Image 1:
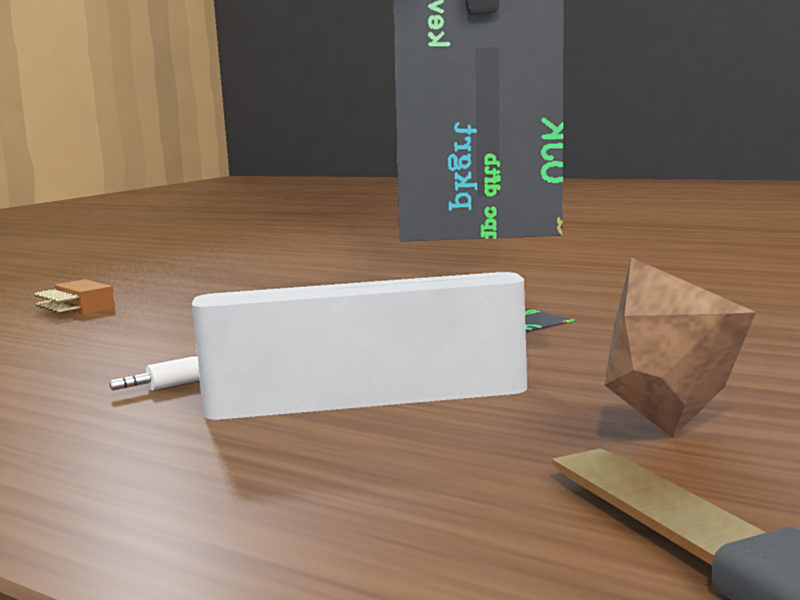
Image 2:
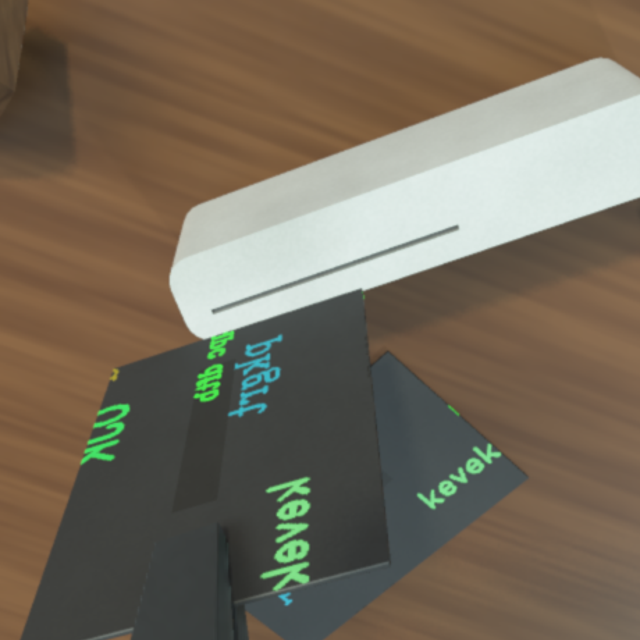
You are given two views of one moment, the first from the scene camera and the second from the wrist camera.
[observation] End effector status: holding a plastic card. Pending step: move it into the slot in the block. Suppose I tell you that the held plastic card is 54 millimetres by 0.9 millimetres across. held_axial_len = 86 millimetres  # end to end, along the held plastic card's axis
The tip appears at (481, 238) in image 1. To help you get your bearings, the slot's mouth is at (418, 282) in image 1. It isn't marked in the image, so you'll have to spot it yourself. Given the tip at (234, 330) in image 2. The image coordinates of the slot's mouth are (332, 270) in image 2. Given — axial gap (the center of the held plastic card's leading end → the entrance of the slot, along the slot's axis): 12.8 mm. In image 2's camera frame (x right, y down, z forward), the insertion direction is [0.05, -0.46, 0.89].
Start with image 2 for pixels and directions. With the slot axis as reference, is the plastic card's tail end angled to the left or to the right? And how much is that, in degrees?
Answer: left, 1.4°

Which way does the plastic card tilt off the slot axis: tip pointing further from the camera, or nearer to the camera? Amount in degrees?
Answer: nearer, 2.0°

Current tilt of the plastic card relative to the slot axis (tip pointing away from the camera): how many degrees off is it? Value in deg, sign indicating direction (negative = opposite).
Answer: -2.0

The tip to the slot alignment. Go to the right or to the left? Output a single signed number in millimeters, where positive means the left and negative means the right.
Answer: -20.1

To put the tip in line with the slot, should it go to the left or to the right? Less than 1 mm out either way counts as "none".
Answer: right

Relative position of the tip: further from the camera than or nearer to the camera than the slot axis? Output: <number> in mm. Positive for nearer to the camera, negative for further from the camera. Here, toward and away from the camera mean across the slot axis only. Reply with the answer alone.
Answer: -7.9

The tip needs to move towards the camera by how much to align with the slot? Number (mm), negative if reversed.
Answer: 7.9
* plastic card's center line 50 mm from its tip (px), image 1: (479, 82)
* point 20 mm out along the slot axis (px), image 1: (414, 221)
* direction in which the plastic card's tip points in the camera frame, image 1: [0.02, 0.98, 0.18]
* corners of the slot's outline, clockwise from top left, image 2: (215, 308), (453, 226), (454, 231), (217, 313)
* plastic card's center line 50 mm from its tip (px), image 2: (215, 466)
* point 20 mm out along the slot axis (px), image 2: (336, 307)
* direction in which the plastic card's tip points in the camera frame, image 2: [0.07, -0.49, 0.87]
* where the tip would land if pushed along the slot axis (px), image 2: (237, 306)
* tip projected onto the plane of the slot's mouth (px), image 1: (482, 277)

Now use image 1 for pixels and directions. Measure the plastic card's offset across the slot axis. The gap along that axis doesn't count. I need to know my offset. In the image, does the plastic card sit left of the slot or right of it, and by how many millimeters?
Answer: Right of it, 21.2 mm

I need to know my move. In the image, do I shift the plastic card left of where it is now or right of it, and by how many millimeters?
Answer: Left of it, 21.2 mm

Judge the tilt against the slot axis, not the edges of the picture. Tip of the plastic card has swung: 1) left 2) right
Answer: 1
